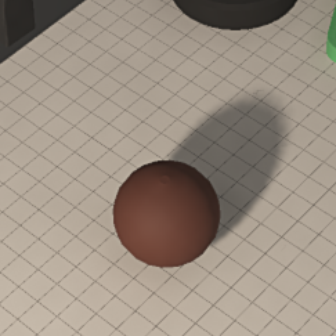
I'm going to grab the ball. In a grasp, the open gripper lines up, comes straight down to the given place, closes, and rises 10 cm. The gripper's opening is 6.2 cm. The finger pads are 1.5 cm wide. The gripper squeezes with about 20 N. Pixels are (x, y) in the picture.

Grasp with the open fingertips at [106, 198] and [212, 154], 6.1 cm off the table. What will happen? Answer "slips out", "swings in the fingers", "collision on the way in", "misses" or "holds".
misses
